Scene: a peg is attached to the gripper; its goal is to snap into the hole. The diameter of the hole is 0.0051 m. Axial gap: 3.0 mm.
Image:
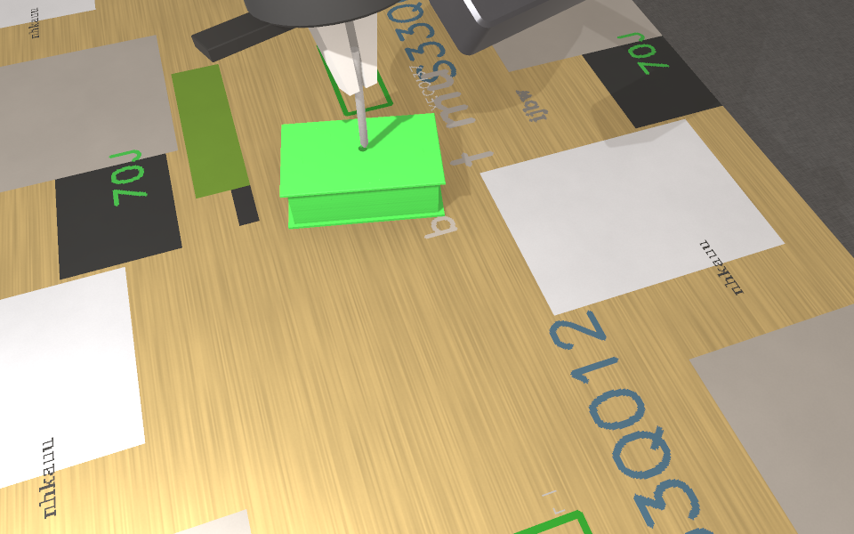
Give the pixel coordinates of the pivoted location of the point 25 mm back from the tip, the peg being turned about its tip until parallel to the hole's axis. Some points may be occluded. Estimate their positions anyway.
(361, 112)

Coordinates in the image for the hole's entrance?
(362, 148)

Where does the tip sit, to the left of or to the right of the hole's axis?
Right

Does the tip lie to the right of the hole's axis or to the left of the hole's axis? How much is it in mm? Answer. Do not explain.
1 mm right

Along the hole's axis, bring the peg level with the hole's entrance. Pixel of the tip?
(365, 150)

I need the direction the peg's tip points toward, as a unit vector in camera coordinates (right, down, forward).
[0.00, 0.57, 0.82]

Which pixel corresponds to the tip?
(364, 146)

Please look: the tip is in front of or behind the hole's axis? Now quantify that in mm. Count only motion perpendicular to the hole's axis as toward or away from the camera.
2 mm in front

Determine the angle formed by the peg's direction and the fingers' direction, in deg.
13

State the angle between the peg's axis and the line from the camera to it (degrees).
45
